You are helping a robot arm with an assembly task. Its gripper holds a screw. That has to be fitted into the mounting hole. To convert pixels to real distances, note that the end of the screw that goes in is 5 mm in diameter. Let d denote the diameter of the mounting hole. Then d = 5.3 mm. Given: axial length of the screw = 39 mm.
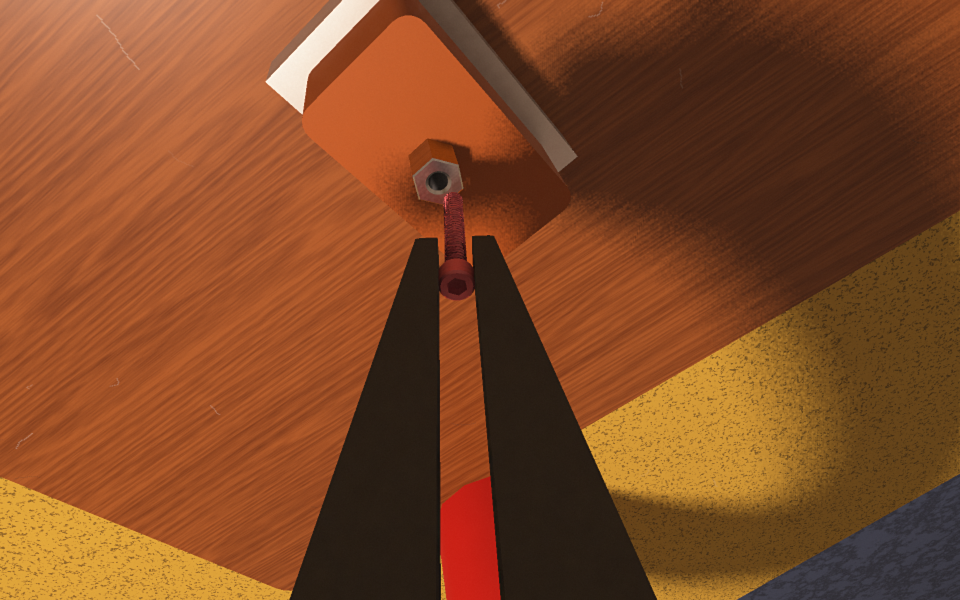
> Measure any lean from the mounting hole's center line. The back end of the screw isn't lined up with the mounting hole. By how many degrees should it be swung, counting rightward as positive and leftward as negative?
+6°
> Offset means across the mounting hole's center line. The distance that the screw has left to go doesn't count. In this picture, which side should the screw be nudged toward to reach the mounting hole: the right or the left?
It should be nudged toward the left.
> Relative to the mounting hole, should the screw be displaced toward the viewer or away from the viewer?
Toward the viewer
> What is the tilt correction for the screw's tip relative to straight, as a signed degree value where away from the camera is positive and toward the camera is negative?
-4°
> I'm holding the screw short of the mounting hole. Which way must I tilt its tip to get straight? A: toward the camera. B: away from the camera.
A
